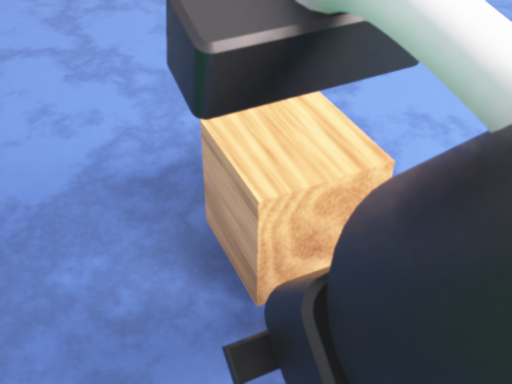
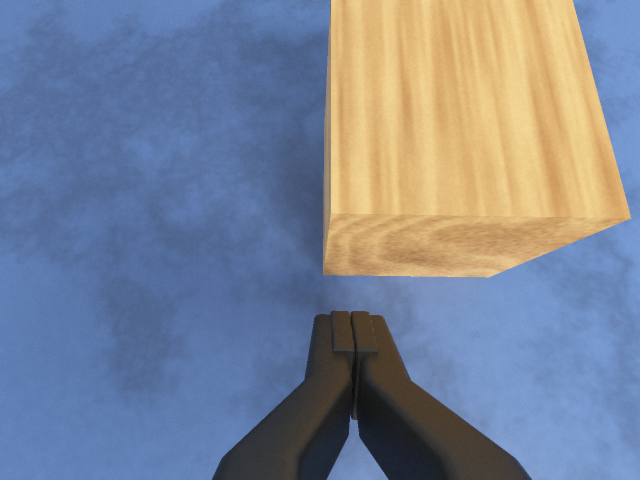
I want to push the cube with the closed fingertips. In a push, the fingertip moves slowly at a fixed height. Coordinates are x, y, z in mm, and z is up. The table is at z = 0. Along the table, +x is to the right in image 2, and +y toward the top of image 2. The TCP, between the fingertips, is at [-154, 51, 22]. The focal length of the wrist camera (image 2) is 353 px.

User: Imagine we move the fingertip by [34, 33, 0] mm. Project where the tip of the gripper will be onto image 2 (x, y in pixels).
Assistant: [452, 237]

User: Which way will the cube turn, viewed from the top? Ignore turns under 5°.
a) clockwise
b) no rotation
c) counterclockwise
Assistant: c
